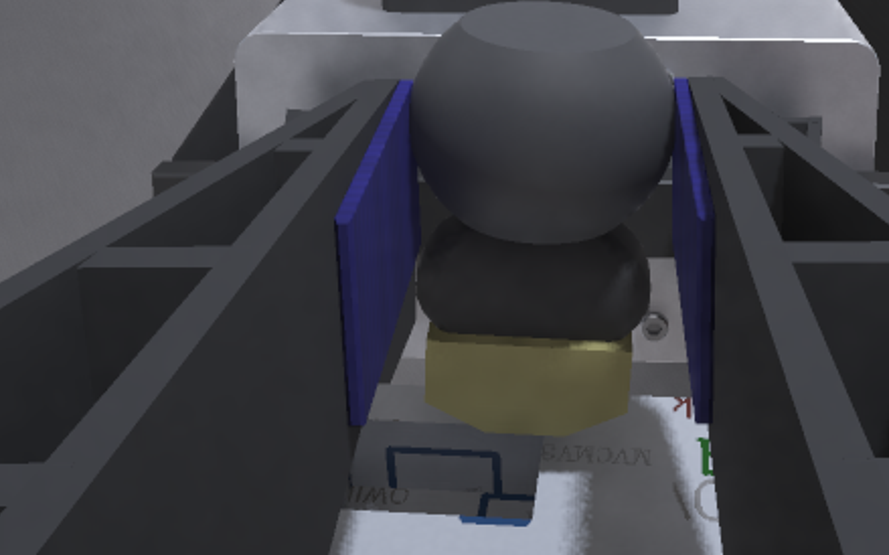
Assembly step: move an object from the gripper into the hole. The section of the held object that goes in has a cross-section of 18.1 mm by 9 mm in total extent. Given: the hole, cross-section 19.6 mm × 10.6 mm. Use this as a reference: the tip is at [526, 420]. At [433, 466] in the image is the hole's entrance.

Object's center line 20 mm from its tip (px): [536, 236]
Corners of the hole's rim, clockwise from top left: [344, 418], [544, 428], [532, 519], [313, 507]
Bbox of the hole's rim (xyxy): [313, 418, 544, 519]
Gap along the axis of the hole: 2.8 mm
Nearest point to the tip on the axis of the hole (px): [432, 443]
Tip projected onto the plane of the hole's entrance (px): [526, 443]
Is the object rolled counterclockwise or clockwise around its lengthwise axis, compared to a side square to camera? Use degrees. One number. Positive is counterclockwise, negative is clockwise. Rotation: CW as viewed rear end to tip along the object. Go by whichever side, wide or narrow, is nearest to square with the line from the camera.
-1
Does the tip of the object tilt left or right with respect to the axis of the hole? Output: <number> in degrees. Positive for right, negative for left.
-4
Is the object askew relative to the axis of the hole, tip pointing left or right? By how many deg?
4 deg left
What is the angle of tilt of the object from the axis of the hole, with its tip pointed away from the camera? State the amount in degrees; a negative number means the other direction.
-3
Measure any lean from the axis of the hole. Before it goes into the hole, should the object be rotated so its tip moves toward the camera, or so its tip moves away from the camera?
It should be rotated so its tip moves away from the camera.
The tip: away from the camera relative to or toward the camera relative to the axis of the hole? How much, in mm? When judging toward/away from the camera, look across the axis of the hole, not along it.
1.7 mm away
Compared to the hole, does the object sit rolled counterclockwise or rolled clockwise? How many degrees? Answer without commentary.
4 deg counterclockwise
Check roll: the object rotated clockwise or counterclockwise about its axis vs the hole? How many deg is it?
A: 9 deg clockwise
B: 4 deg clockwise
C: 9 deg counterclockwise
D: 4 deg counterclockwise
D
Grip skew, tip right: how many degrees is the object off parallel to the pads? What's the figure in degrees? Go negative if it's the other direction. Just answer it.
-4
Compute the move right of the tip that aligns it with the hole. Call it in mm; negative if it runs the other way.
-8.8
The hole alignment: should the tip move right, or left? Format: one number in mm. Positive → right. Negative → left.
-8.8
